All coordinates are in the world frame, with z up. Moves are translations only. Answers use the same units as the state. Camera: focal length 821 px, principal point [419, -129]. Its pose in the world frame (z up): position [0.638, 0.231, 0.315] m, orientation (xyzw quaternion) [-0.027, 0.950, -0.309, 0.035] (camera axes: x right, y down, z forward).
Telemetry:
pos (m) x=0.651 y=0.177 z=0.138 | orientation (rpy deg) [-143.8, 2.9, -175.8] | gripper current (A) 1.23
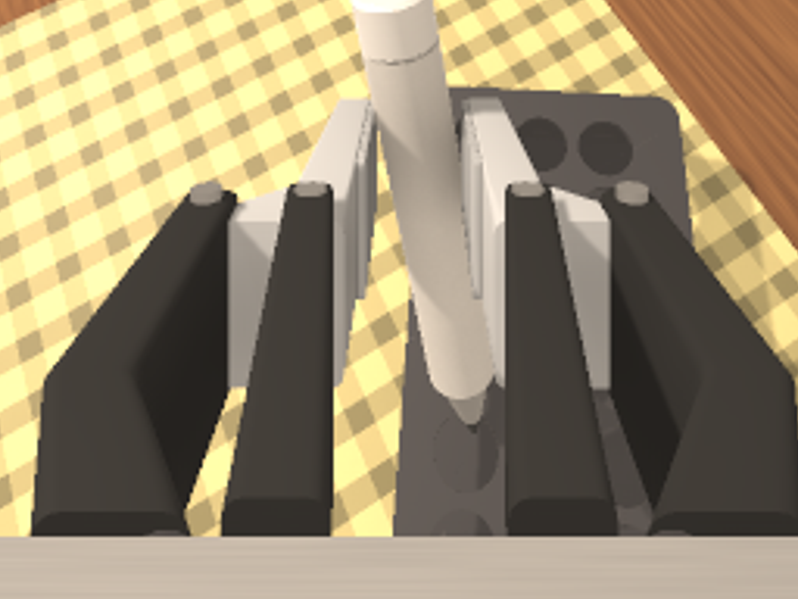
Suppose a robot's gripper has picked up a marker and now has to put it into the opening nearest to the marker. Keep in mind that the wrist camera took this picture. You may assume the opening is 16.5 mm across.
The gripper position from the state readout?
x=0.651 y=0.177 z=0.138
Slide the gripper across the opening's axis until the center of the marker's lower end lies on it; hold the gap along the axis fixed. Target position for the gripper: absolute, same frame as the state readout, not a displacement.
x=0.653 y=0.181 z=0.138
